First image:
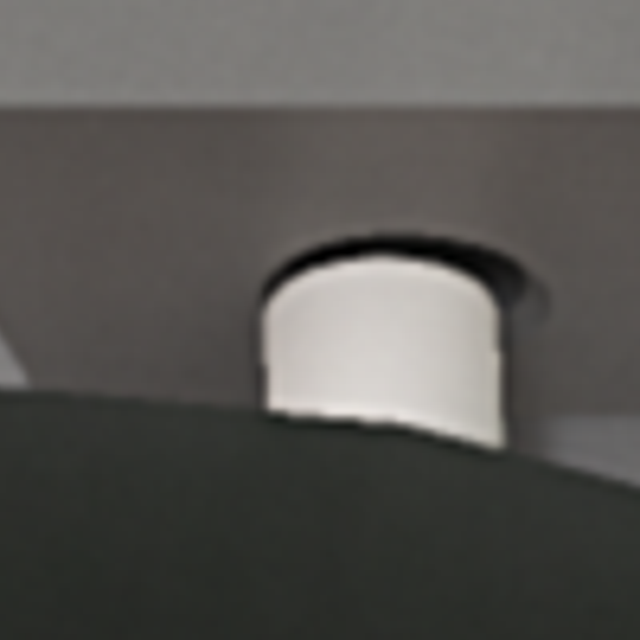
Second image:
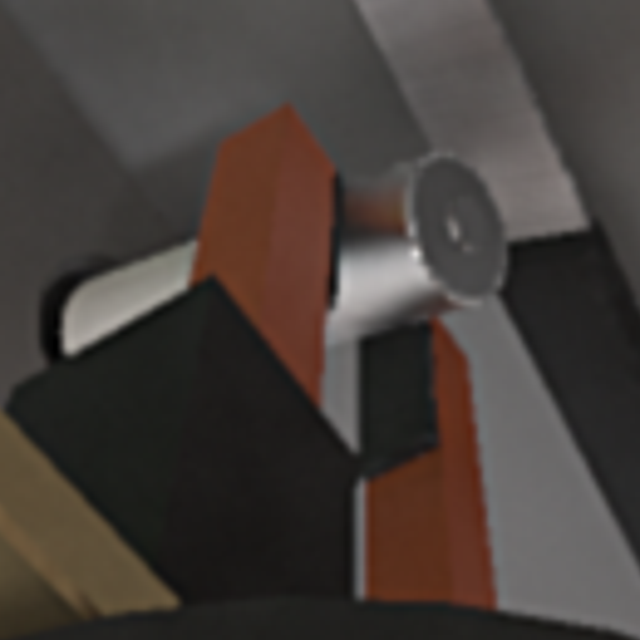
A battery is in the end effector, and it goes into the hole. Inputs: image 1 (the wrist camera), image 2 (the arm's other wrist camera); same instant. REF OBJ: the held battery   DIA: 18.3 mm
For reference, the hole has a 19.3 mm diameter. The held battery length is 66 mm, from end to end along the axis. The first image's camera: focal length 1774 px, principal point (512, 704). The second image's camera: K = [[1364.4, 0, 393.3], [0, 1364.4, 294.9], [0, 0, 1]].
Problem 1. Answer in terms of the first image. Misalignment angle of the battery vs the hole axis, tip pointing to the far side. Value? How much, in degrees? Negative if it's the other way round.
+1.7

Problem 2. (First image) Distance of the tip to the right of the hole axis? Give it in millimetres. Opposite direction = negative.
-2.0

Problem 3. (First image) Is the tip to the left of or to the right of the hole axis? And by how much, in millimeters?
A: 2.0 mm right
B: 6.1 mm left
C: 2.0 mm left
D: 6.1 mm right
C
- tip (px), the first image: (381, 313)
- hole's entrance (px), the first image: (407, 304)
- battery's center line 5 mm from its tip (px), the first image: (383, 370)
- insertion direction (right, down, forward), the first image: [0.00, -0.97, 0.23]
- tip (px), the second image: (114, 339)
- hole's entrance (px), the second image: (101, 330)
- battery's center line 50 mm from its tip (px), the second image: (365, 257)
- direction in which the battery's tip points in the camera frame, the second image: [-0.74, 0.22, 0.63]
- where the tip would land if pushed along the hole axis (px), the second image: (111, 339)
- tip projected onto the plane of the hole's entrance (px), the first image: (381, 306)

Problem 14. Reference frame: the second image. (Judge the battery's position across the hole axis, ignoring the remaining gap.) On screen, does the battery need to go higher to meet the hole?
Yes

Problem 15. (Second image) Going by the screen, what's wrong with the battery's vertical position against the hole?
It's low

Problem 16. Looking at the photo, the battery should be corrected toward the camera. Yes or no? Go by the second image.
Yes

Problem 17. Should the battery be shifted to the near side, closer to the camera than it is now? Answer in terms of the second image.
Yes
